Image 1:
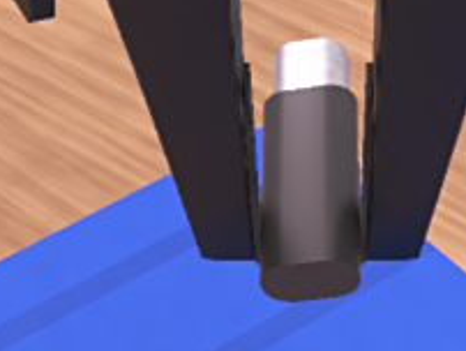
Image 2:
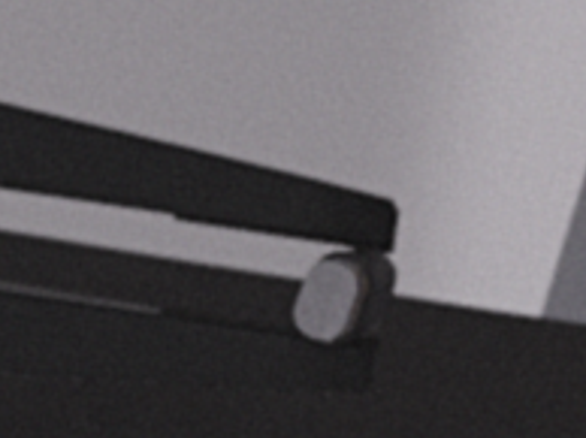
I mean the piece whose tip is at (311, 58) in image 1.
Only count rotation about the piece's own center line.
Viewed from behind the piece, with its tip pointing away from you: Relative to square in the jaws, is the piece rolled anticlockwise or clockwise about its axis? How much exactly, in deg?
anticlockwise, 12.4°

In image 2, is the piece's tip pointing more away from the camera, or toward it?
toward

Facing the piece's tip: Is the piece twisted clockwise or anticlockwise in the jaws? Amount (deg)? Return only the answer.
clockwise, 12.4°

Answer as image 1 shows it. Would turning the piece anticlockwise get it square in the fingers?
no

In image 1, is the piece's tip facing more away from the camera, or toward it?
away
